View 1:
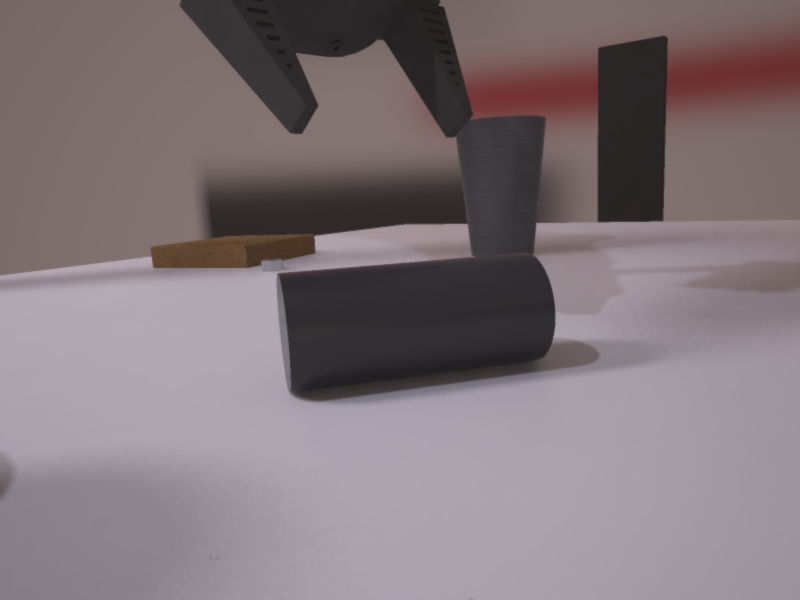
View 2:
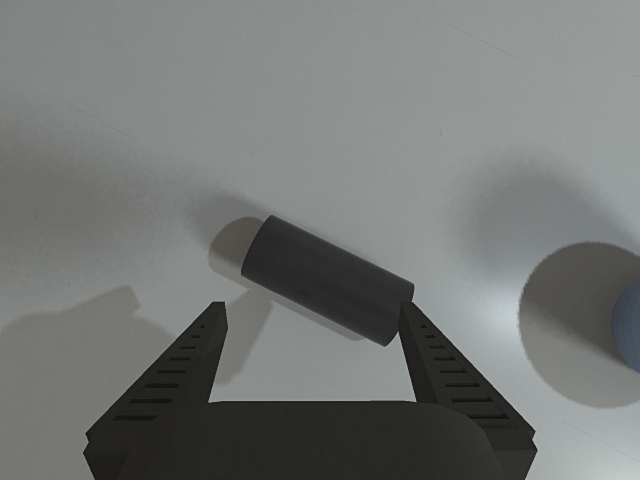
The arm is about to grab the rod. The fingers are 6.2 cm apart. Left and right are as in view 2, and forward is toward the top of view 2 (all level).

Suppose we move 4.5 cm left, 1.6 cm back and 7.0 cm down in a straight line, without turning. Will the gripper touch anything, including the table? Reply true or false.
false
